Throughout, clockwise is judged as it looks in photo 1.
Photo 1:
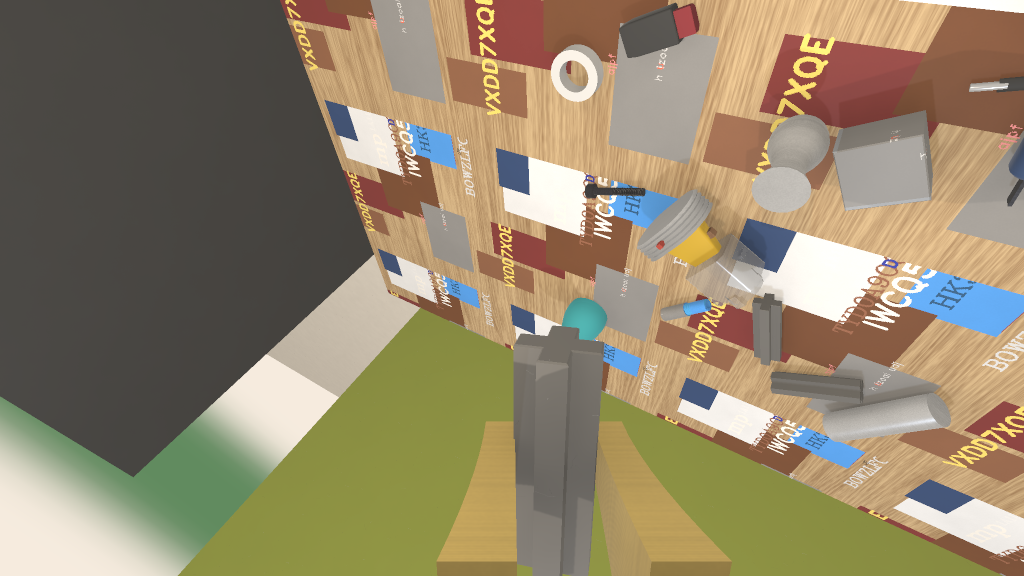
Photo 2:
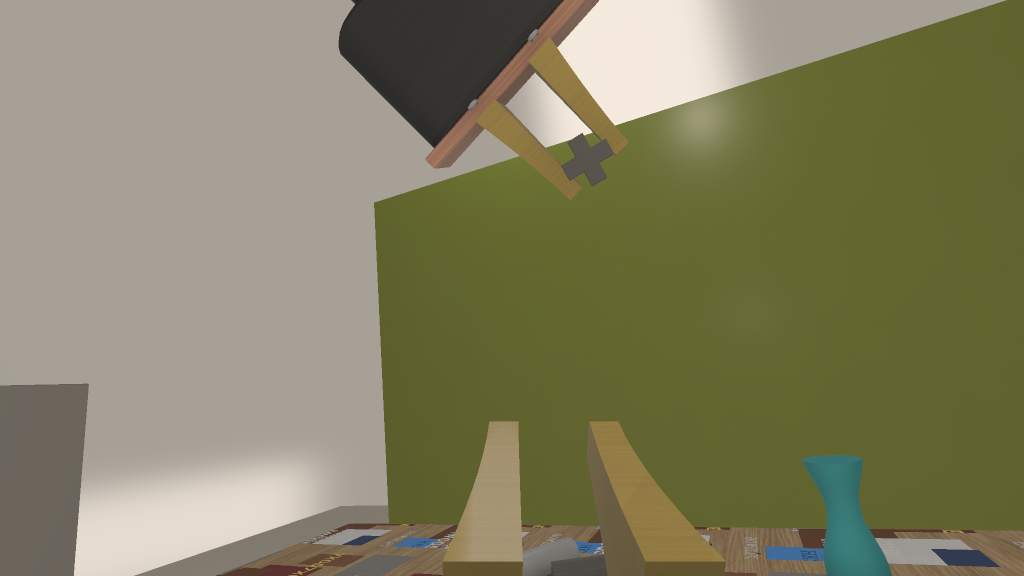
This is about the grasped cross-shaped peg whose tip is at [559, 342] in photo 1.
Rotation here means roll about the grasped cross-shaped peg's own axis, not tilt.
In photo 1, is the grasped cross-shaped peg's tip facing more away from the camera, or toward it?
toward

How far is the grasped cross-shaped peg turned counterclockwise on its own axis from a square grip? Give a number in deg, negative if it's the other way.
-14

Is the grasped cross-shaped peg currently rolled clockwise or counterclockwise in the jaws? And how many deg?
14° clockwise
